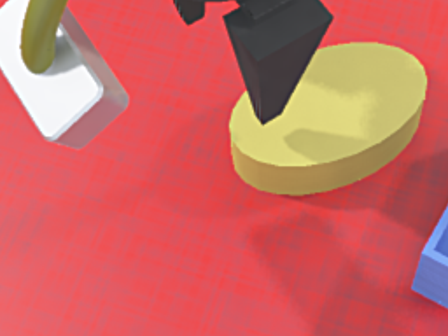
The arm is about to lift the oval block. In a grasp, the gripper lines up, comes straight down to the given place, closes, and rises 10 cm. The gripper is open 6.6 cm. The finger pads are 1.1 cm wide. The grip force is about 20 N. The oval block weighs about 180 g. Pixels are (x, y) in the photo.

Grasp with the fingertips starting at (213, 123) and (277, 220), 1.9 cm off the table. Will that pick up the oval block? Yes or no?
No
